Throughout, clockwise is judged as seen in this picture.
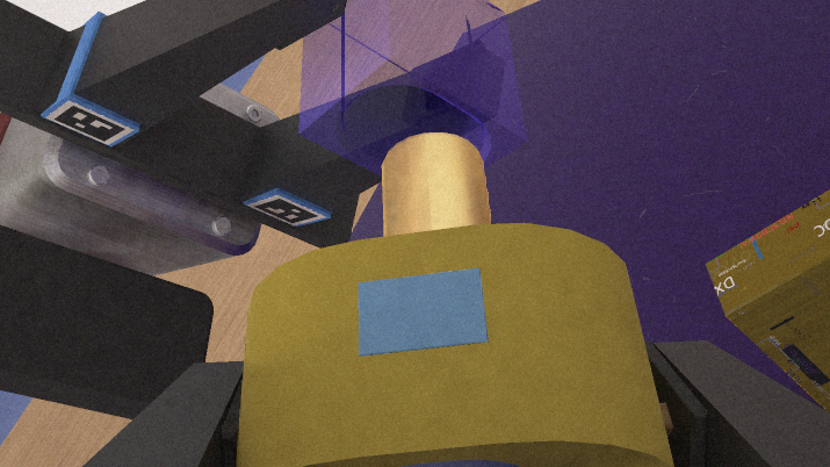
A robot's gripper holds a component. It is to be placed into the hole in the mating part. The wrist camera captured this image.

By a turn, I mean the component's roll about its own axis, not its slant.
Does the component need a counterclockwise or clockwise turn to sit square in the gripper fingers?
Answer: Clockwise
